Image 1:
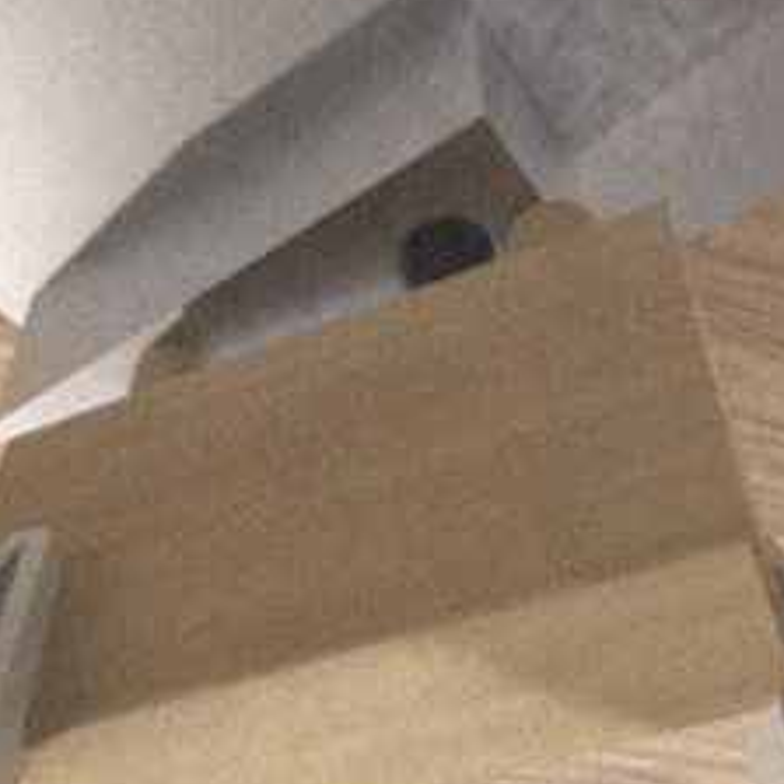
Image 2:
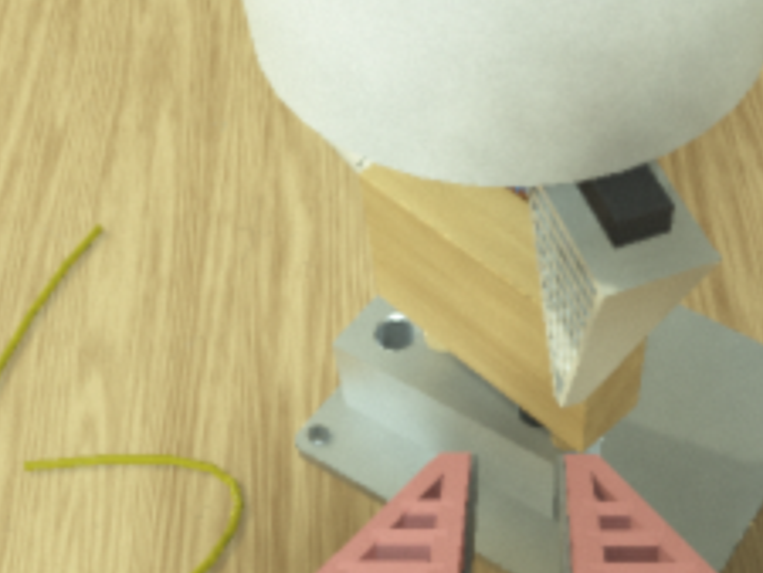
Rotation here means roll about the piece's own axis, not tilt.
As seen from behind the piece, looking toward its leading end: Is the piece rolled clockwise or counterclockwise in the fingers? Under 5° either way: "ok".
counterclockwise

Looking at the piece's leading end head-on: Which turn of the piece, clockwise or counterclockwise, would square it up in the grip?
counterclockwise
